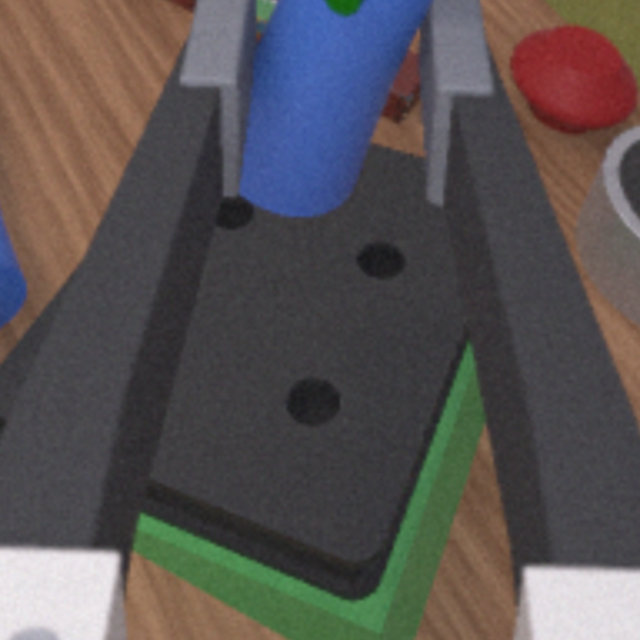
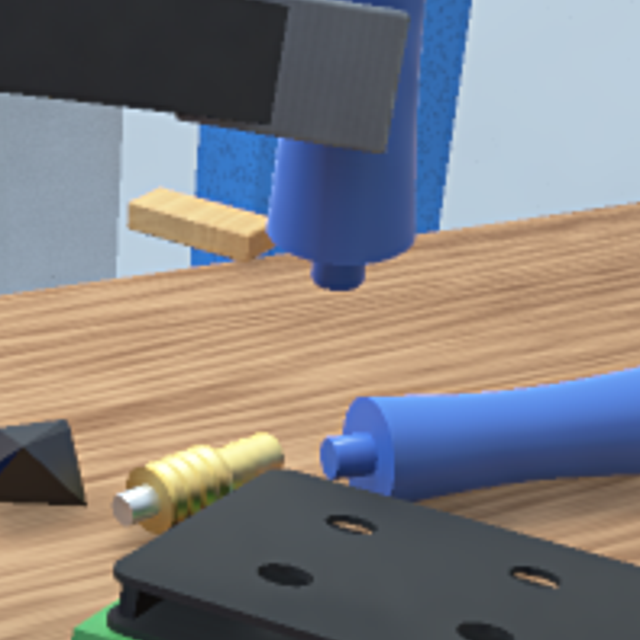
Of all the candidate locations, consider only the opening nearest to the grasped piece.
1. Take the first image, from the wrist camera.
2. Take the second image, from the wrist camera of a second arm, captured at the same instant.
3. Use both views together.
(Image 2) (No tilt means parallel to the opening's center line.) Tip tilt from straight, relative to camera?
17.4° away from the camera.
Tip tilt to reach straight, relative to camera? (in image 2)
17.4° toward the camera.
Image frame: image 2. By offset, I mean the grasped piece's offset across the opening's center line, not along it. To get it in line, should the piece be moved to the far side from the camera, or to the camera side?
To the camera side, 7.6 mm.
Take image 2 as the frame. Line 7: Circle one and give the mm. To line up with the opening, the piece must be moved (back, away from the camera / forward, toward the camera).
Forward, toward the camera, 7.6 mm
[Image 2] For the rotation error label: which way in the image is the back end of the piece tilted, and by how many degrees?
Left, 5.4°
